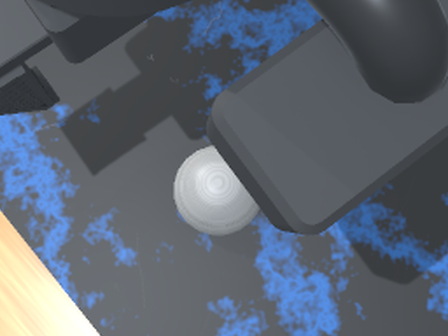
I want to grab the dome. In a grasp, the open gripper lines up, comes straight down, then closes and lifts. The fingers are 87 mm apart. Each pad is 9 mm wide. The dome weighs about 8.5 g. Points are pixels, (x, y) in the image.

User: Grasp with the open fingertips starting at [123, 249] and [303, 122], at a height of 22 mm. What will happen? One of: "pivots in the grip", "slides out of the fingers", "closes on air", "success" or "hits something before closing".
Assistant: closes on air
